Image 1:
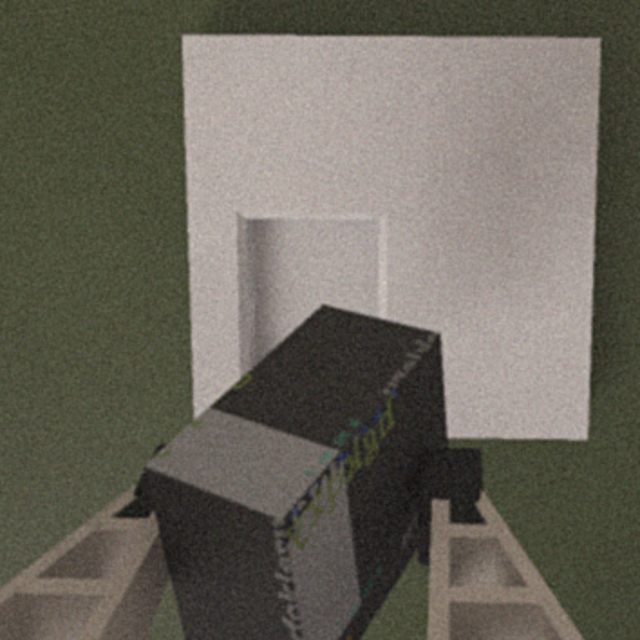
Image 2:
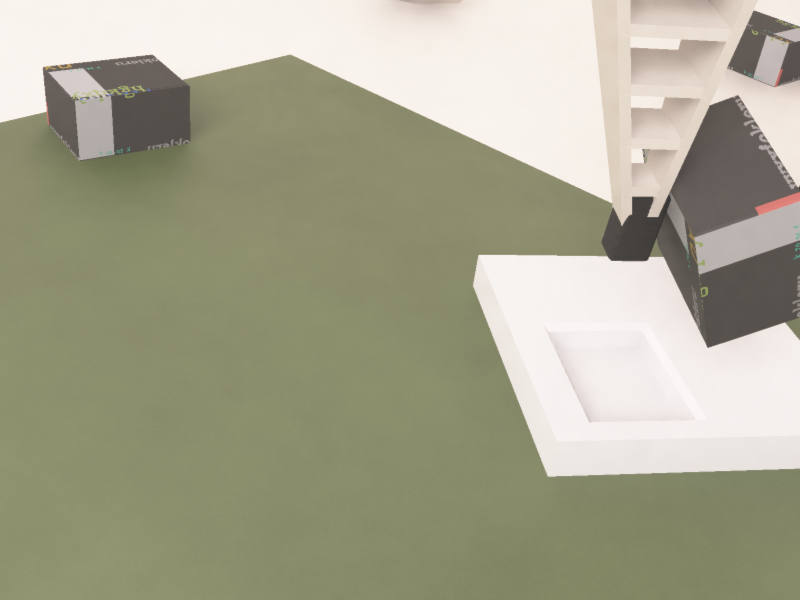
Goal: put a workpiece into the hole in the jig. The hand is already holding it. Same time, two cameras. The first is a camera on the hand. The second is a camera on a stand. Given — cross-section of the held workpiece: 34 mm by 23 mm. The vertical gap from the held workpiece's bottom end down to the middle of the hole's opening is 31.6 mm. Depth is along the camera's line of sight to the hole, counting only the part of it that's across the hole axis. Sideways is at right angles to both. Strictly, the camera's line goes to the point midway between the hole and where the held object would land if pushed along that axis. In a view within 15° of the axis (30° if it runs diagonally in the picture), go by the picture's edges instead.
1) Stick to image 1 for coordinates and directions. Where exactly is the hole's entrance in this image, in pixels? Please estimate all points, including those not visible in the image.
(312, 311)

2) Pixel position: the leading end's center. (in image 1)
(389, 399)

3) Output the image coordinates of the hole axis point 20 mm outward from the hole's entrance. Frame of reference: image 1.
(295, 344)

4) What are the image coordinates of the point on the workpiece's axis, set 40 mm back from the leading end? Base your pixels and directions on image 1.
(244, 573)

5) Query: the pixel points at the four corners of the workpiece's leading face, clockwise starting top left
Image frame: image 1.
(326, 305), (439, 333), (450, 490), (345, 455)

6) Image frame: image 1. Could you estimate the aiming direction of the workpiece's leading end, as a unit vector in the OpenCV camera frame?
[0.46, -0.36, 0.81]

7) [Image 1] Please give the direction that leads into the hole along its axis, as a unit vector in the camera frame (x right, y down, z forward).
[0.02, -0.13, 0.99]

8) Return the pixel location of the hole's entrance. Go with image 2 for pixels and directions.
(620, 368)

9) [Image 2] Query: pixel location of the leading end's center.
(727, 280)

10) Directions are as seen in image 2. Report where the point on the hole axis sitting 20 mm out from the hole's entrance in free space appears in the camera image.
(638, 306)

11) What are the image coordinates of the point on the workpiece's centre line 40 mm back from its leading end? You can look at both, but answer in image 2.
(718, 171)

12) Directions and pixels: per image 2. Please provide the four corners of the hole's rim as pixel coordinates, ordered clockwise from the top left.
(549, 326), (643, 326), (698, 415), (593, 417)

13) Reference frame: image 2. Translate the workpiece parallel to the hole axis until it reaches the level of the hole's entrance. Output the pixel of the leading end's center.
(692, 380)

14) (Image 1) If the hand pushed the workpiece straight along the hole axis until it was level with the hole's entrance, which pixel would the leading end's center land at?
(398, 337)

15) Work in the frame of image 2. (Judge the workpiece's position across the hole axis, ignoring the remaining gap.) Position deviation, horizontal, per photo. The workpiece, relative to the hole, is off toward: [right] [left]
Right

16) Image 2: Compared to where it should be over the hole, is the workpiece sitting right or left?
right

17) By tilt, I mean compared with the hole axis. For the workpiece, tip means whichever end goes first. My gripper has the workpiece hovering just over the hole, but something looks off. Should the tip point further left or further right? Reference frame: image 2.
Further left.

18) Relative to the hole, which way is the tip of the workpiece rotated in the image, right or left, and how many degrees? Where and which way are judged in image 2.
Right, 14.2 degrees

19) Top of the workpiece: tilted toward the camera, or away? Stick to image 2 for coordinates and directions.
Toward
